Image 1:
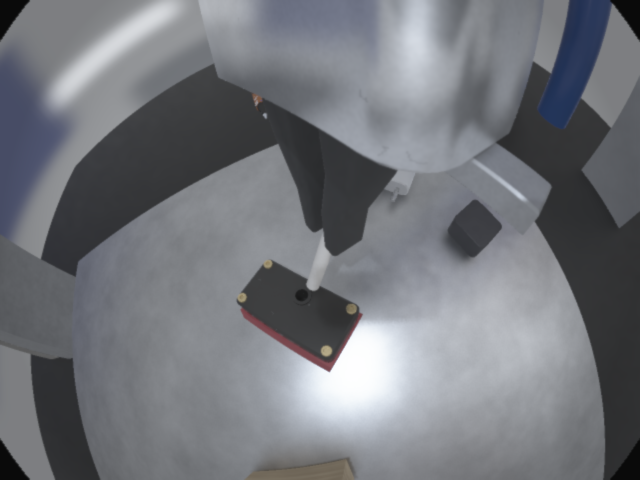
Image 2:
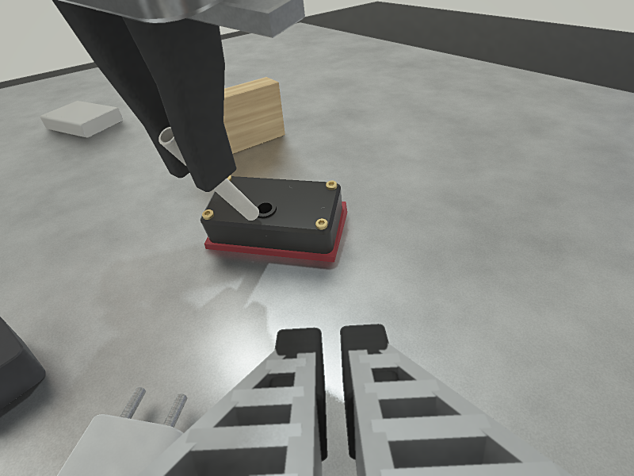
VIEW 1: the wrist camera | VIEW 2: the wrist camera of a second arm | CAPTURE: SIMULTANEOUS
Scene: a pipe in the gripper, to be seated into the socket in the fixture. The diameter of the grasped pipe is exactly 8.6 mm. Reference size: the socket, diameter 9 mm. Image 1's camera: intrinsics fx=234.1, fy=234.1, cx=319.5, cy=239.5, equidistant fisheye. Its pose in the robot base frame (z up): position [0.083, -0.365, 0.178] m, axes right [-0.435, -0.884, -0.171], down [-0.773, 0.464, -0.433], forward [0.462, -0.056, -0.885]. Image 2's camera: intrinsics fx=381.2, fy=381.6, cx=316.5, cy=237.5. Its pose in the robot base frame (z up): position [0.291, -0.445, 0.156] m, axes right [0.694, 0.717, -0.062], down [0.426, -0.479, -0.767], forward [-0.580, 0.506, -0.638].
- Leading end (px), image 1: (312, 285)
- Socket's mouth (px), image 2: (264, 208)
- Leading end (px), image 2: (252, 213)
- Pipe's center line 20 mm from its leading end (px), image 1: (319, 266)
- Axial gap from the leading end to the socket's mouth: 4.1 mm
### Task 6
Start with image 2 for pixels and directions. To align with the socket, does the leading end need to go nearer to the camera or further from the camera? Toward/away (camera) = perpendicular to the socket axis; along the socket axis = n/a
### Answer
Further
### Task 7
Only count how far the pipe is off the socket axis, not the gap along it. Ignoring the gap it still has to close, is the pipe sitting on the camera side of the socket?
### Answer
Yes
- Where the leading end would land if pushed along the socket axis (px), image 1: (313, 287)
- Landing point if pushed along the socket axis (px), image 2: (253, 218)
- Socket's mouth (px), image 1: (301, 295)
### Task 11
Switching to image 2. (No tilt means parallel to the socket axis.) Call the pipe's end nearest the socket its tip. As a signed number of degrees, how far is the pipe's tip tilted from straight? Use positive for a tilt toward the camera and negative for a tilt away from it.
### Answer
-12.5°
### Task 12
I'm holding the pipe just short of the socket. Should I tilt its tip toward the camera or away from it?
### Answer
Toward the camera.
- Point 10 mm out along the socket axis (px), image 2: (261, 195)
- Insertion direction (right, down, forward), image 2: [0.10, 0.64, 0.77]
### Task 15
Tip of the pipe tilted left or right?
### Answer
Right
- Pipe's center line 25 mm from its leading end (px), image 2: (230, 193)
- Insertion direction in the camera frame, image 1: [0.08, 0.58, 0.81]
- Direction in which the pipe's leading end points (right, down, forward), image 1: [-0.22, 0.71, 0.66]
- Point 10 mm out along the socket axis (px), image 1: (299, 289)
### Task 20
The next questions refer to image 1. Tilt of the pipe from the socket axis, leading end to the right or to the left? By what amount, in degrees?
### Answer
Left, 19.9°
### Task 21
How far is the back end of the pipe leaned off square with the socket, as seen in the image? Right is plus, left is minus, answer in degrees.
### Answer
19.9°
